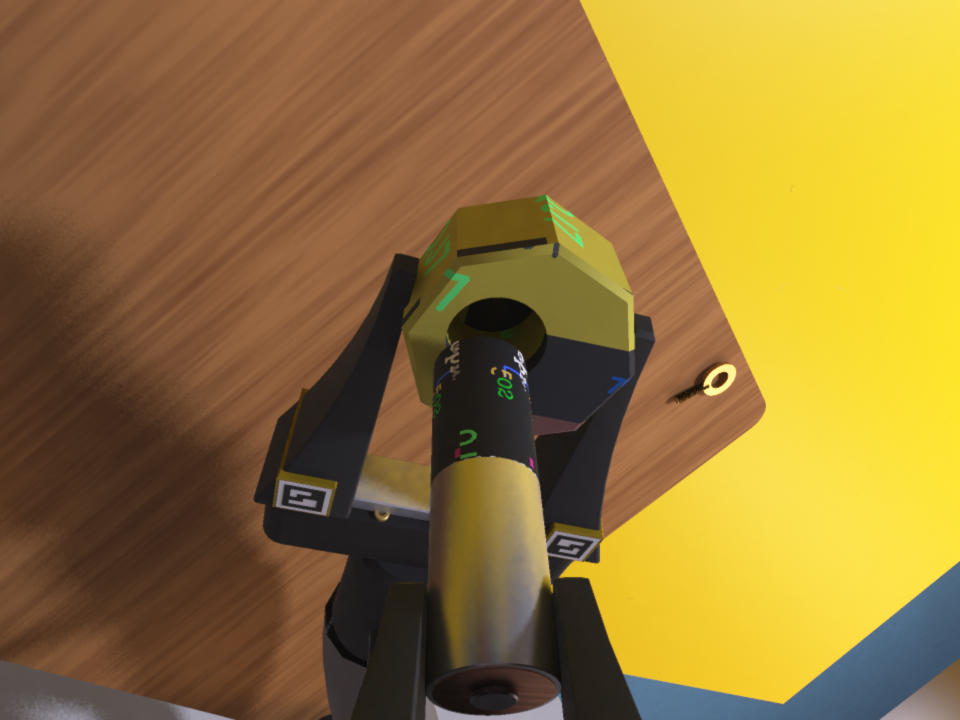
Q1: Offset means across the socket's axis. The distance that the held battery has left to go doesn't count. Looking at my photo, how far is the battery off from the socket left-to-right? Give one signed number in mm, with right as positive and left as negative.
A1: -4.0 mm
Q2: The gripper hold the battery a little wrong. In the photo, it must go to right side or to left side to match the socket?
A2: Right side
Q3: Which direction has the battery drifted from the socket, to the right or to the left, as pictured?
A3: It has drifted to the left.
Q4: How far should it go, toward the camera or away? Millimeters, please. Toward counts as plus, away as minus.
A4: +5.6 mm
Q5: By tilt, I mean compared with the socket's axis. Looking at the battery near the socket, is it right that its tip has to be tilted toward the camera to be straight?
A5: No
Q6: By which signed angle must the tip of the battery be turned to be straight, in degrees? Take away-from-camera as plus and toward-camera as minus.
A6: +10°
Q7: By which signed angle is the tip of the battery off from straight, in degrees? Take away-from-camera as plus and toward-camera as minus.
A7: -10°
